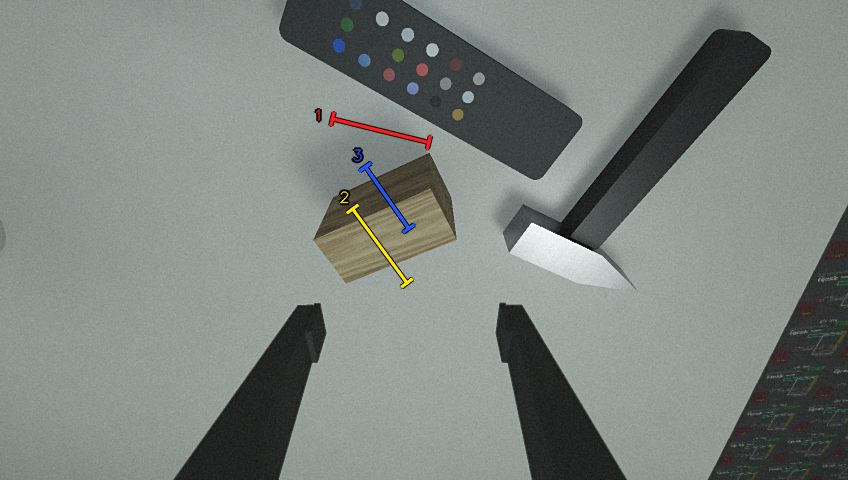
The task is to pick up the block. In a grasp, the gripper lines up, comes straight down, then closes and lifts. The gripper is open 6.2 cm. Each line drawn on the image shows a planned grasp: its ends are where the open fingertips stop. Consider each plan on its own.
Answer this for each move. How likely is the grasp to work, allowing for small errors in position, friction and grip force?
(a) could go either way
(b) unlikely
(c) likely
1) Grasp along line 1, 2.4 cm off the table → b
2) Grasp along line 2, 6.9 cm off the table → b
